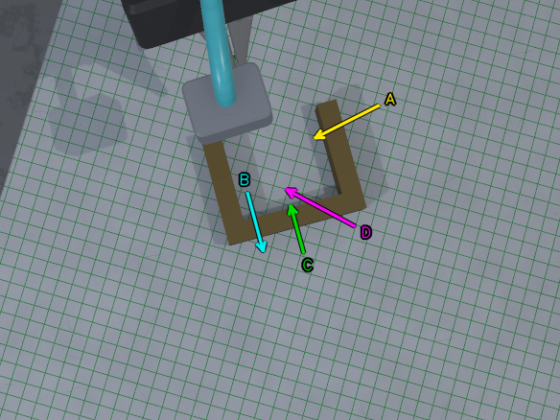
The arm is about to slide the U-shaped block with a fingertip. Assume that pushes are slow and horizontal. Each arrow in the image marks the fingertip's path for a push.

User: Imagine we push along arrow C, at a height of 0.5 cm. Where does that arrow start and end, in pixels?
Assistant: From (303, 252) to (290, 206)

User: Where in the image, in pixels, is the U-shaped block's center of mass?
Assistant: (286, 187)

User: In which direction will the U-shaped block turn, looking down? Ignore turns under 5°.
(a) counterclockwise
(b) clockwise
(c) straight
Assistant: c
